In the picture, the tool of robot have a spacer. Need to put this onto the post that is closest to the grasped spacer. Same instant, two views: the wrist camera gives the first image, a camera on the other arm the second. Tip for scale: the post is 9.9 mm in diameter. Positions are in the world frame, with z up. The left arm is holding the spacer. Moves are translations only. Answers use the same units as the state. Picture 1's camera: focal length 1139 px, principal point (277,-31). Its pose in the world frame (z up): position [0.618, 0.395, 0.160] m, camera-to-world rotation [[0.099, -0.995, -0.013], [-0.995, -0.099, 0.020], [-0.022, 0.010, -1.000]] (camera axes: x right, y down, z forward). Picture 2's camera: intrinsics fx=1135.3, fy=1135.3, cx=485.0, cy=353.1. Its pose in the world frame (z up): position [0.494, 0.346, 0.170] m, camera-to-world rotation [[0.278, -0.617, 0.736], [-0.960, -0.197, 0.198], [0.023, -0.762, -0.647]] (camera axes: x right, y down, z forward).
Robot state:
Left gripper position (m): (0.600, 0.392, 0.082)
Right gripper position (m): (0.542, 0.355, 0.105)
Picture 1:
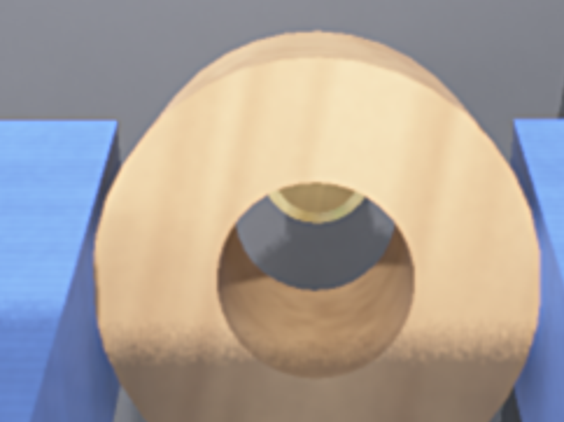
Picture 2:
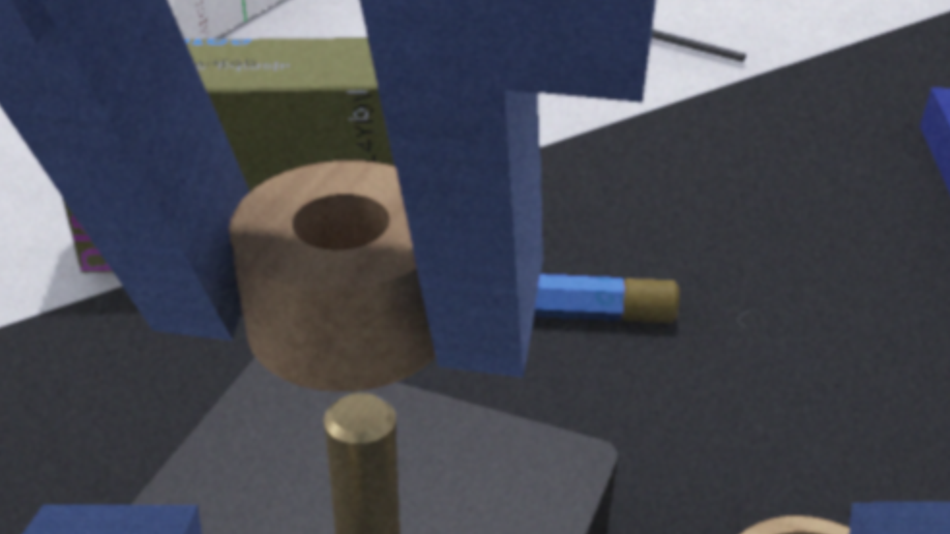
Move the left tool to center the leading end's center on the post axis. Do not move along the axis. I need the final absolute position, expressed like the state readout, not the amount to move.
(0.600, 0.392, 0.082)

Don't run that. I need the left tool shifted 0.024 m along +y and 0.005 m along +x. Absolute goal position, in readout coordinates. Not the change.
(0.605, 0.416, 0.082)
